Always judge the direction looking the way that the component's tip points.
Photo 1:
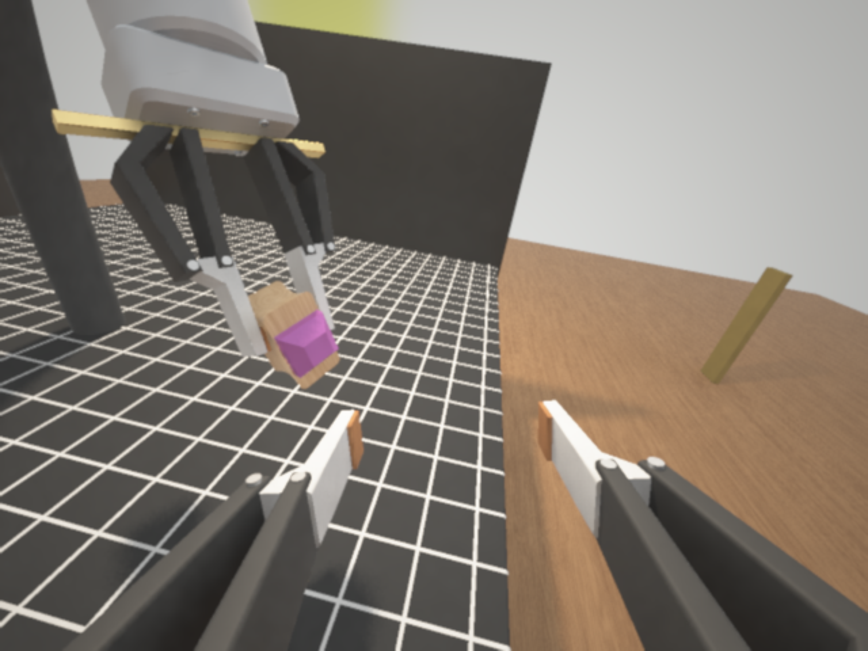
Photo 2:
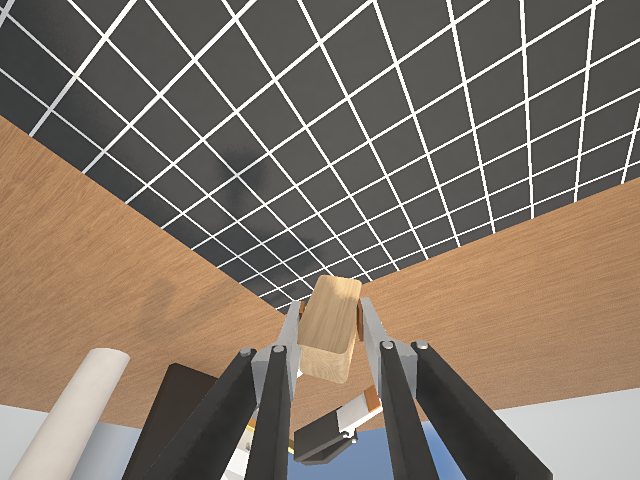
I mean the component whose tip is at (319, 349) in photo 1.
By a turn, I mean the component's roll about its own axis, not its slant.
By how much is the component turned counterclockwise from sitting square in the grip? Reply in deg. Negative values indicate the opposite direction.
-17.2
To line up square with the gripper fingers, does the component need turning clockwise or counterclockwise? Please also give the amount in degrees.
counterclockwise, 17.2°
